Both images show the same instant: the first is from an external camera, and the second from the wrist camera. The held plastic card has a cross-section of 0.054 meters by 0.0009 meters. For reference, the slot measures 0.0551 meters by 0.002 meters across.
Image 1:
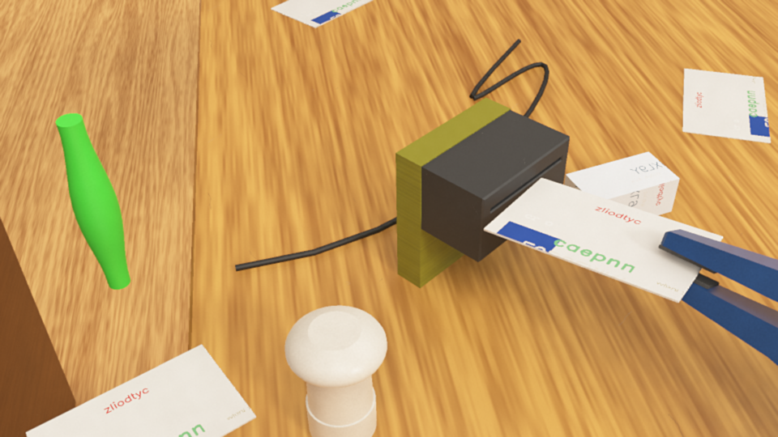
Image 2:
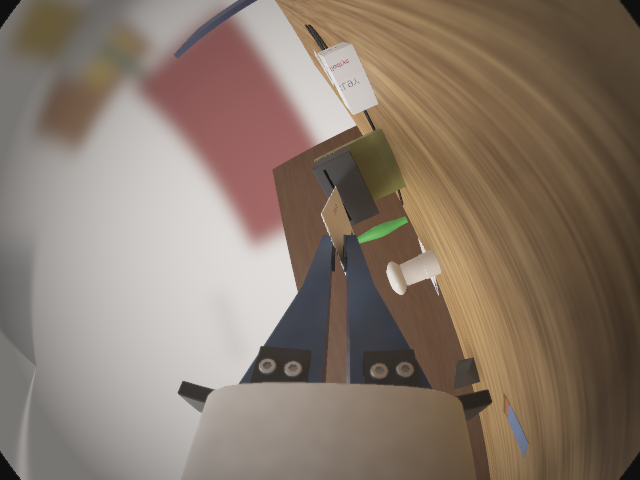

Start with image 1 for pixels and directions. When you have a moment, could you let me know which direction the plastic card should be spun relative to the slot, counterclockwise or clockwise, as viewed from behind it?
Counterclockwise
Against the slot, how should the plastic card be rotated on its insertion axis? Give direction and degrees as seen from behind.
Anticlockwise 6°
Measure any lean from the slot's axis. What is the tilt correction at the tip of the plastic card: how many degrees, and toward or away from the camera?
4° away from the camera
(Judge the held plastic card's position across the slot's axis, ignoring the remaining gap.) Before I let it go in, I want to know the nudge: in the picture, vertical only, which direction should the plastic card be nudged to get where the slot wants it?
Up
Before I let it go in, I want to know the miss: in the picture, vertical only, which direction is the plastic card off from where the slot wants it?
Down
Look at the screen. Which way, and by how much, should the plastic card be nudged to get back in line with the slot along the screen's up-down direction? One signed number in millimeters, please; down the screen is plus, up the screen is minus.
-10.8 mm
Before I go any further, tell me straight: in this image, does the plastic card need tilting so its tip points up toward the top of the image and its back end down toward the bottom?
Yes
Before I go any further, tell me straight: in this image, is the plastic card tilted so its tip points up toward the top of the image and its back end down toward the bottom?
No
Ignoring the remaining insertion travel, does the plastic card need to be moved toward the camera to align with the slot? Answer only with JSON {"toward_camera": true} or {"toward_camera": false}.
{"toward_camera": false}
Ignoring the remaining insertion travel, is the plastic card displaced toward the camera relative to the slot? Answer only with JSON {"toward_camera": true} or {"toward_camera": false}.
{"toward_camera": true}
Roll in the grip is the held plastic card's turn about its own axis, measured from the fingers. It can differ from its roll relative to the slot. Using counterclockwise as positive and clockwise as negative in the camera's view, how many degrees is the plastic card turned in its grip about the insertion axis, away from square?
+21°
